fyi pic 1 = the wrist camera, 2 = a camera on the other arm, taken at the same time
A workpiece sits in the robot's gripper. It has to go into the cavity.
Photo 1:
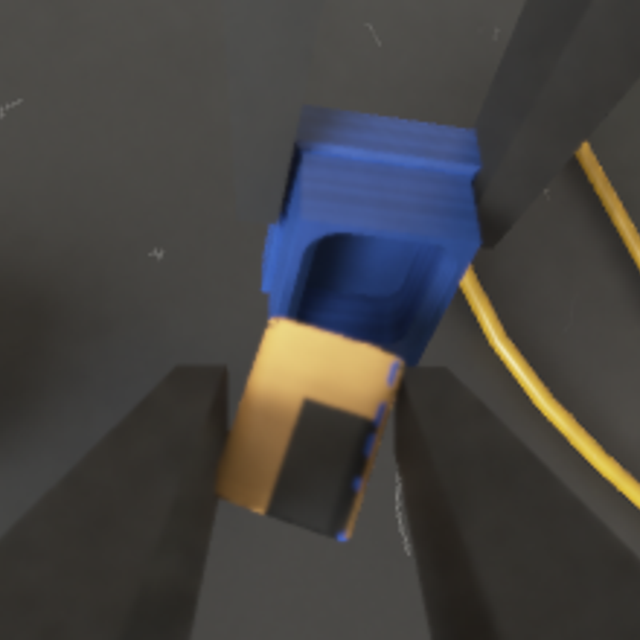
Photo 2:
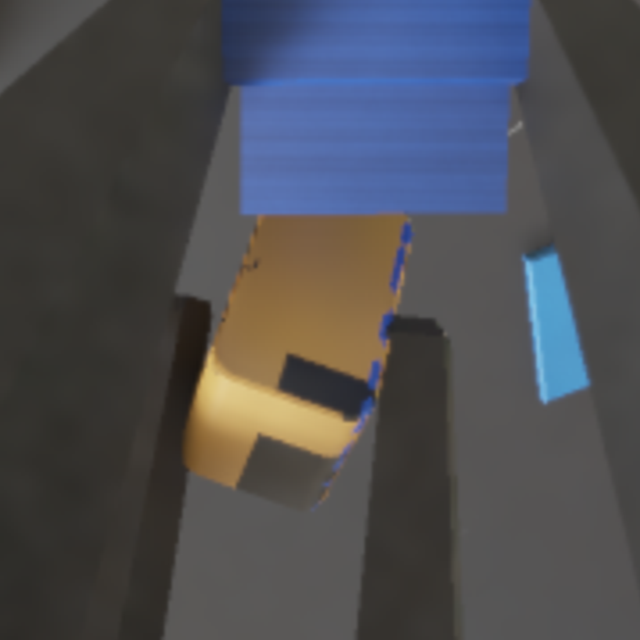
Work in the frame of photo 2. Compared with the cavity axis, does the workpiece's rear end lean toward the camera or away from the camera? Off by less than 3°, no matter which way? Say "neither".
away
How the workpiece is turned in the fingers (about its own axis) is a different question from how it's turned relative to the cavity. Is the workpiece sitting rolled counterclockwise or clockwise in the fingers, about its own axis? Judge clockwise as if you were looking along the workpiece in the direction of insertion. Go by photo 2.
counterclockwise
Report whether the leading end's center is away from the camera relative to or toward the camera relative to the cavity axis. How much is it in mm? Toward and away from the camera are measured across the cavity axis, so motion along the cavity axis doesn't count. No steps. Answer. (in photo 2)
toward, 6.5 mm
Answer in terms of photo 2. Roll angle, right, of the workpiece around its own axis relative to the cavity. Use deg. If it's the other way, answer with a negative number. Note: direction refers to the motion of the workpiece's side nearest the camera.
-10
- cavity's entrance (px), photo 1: [364, 303]
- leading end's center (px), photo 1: [339, 352]
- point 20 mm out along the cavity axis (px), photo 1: [369, 414]
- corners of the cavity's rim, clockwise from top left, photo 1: [320, 239], [450, 255], [401, 356], [290, 344]
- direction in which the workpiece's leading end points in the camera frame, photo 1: [0.32, -0.92, 0.22]
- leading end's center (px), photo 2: [320, 282]
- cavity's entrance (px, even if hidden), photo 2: [371, 135]
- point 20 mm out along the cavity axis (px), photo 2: [370, 293]
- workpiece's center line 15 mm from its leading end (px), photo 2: [292, 348]
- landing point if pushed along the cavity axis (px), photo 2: [321, 162]
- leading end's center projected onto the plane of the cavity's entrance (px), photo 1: [338, 273]
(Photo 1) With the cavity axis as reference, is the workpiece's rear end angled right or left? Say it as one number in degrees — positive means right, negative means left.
-20
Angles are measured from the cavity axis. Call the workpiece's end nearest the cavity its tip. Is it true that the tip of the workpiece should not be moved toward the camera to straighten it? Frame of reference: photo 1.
Yes
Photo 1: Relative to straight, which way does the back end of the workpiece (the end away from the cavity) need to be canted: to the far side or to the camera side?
Camera side
